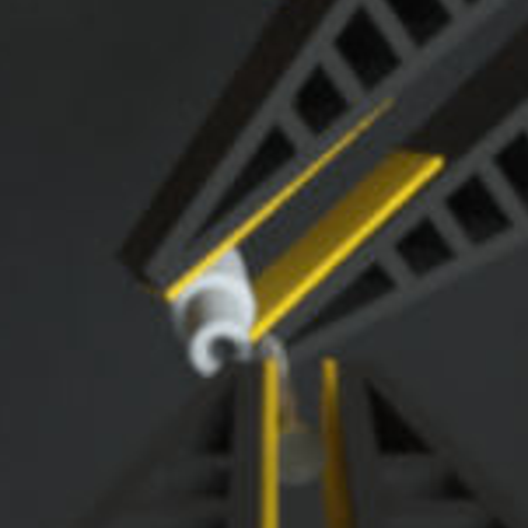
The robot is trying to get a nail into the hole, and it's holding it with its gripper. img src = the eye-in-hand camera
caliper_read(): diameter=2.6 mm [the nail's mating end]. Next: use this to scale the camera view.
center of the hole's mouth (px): (221, 352)
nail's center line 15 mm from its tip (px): (280, 391)
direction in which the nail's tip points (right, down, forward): [-0.11, -0.27, 0.96]

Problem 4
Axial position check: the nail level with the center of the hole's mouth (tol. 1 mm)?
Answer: yes
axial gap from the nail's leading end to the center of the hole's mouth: 0 mm
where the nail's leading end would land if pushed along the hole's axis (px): (265, 333)

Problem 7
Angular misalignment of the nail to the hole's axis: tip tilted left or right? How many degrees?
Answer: 0.9° right

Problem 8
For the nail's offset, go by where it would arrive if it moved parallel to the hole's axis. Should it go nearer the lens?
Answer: No

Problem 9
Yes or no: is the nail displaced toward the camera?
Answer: Yes

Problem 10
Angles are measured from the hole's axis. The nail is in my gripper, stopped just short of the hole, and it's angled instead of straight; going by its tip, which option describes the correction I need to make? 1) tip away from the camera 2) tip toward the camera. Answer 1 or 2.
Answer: 2

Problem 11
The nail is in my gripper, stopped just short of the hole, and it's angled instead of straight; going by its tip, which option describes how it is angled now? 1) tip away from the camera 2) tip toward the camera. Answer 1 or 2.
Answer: 1
